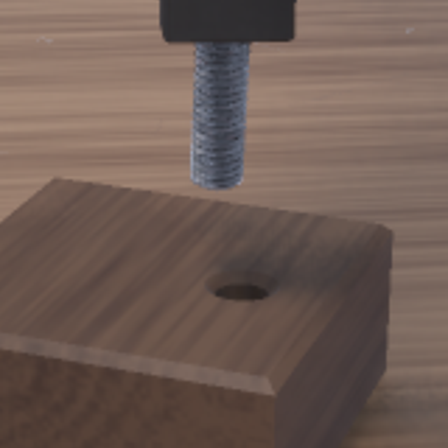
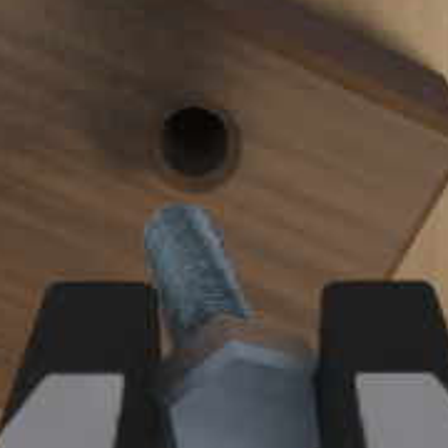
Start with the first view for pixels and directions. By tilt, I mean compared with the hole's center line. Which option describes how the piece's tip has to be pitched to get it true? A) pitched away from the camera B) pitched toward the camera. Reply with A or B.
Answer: B
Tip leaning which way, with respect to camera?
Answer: Away from the camera.
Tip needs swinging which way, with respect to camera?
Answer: Toward the camera.
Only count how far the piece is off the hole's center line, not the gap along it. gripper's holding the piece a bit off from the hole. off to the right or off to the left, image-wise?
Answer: to the left
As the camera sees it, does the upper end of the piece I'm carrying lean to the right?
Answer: Yes
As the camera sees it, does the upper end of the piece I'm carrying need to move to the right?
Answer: No
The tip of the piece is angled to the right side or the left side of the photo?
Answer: It is angled to the left side.
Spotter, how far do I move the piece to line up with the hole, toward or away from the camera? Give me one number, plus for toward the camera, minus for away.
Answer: +0.6 mm
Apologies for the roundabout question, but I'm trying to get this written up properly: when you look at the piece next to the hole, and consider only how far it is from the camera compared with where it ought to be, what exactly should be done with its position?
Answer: Move it closer to the camera
